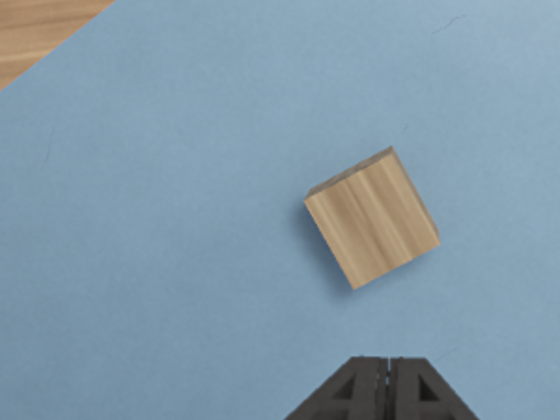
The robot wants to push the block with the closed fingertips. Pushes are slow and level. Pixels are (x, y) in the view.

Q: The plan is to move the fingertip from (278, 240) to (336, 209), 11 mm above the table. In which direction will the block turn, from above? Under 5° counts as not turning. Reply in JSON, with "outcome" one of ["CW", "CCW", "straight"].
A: {"outcome": "CW"}
